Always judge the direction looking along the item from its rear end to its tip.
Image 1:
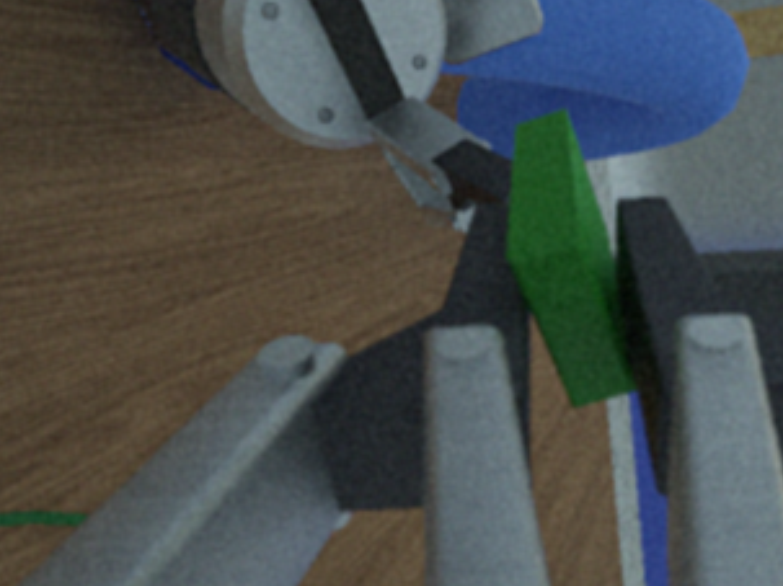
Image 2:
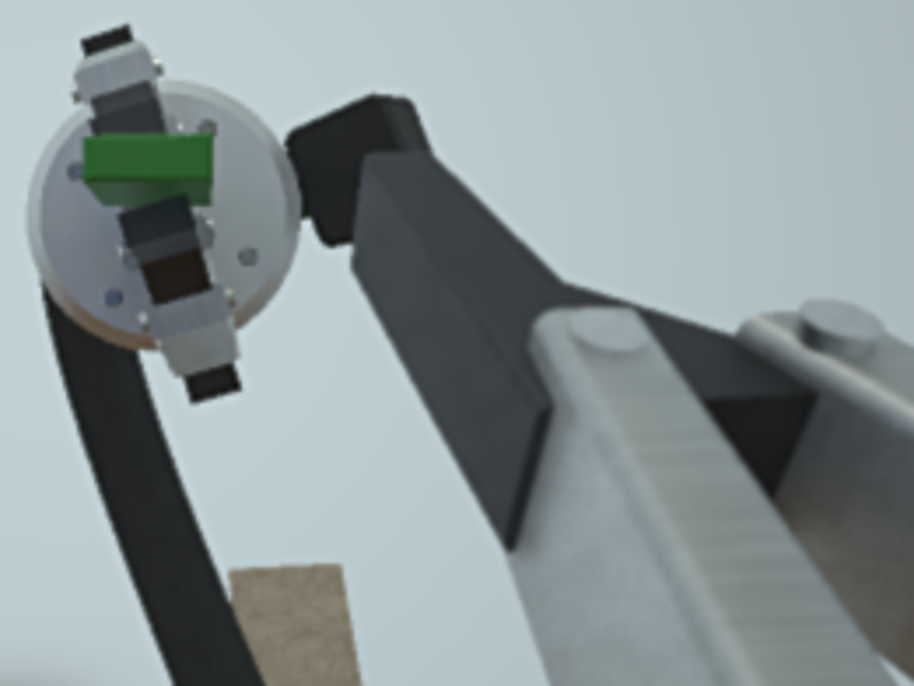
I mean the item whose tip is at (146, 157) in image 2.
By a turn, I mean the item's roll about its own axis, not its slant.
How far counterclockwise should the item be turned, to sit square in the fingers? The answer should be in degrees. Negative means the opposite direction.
-16.8
